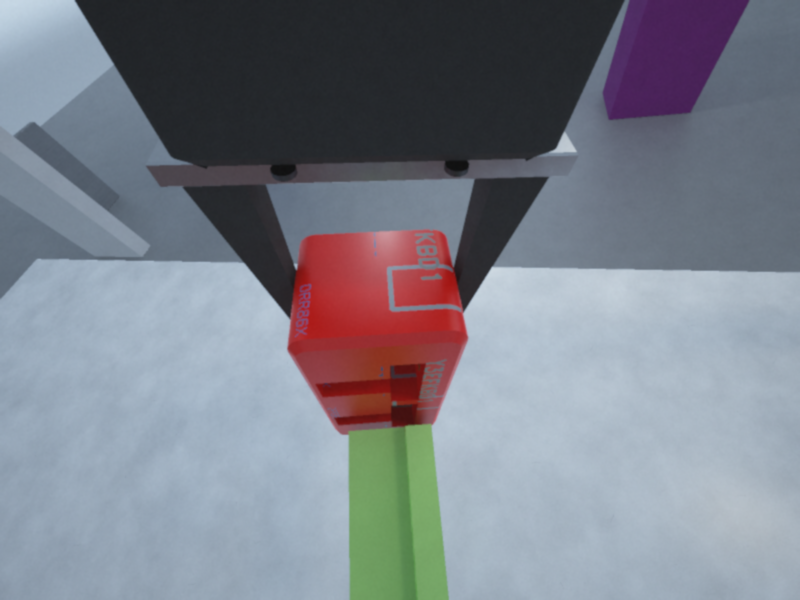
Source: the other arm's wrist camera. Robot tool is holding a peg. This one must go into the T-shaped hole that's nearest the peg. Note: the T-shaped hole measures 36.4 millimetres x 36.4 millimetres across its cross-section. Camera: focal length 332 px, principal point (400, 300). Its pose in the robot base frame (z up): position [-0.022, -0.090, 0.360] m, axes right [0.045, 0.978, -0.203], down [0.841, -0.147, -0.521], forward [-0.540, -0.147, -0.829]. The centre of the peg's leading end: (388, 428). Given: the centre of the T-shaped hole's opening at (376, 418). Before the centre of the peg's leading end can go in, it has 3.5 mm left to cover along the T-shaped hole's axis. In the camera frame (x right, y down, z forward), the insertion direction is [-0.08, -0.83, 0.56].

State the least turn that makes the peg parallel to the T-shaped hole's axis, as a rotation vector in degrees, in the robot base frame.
[0, -10, 3]
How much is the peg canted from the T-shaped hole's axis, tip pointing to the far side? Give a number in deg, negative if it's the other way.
-11
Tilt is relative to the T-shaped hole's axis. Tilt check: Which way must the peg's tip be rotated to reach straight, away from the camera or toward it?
The tip must be rotated 11° away from the camera.
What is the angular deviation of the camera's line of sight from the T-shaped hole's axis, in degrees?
75
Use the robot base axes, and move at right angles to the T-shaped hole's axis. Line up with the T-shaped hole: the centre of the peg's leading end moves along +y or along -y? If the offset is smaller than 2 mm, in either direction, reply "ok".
-y
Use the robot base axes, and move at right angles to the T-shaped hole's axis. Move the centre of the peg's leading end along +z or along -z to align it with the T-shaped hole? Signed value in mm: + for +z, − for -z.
7.4
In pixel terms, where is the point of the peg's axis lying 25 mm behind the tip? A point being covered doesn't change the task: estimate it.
(391, 489)
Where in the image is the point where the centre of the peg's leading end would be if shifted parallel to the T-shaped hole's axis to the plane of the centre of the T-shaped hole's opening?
(388, 421)
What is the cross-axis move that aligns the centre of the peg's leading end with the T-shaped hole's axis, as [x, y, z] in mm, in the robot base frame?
[0.0, -3.9, 7.4]
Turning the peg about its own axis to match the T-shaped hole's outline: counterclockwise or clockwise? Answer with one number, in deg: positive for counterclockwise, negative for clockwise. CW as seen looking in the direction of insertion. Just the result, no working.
0
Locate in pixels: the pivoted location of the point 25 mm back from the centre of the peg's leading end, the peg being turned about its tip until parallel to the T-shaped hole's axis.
(392, 490)
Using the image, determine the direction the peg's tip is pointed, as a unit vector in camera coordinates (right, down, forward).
[-0.07, -0.92, 0.39]
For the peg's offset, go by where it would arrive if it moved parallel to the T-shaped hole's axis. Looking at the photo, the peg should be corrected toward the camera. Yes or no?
Yes
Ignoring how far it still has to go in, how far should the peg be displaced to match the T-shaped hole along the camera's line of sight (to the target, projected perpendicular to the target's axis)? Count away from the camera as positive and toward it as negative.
-6.2 mm
